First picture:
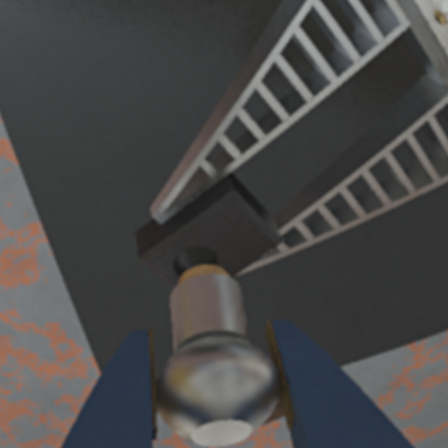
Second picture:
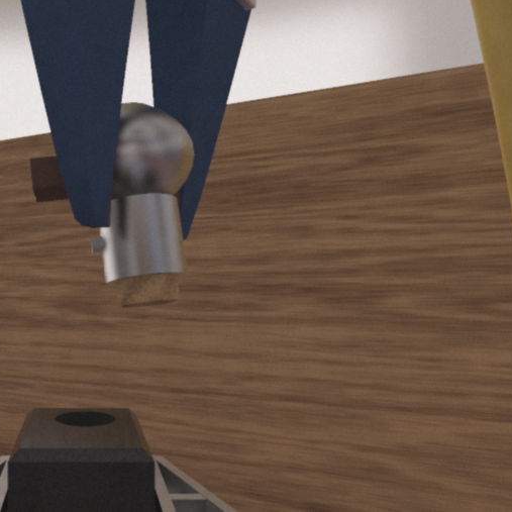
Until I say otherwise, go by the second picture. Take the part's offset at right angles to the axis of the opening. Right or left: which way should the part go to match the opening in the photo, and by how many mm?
Left, 14.8 mm
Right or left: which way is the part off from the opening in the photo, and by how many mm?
Right, 14.8 mm
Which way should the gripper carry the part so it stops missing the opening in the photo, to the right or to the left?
It should carry it to the left.
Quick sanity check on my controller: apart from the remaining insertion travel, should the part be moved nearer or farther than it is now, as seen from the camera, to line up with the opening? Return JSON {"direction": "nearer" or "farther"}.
{"direction": "farther"}
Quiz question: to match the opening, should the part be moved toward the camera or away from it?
Away from it
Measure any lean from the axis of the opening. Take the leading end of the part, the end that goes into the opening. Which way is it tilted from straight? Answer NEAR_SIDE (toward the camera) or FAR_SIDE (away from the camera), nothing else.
NEAR_SIDE
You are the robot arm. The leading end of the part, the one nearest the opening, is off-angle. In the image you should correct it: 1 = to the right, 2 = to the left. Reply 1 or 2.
2
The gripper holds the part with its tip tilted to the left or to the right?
The tip is tilted to the right.
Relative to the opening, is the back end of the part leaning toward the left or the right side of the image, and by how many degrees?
Toward the left side, 6 degrees
